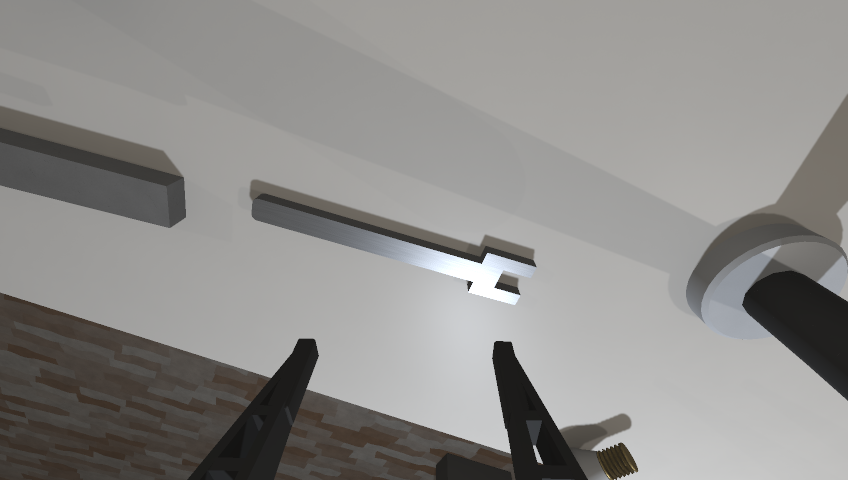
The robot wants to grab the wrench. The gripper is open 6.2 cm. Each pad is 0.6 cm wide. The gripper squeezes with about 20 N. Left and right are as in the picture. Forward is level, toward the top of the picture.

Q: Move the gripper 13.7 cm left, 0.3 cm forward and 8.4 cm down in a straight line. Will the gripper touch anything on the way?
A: No
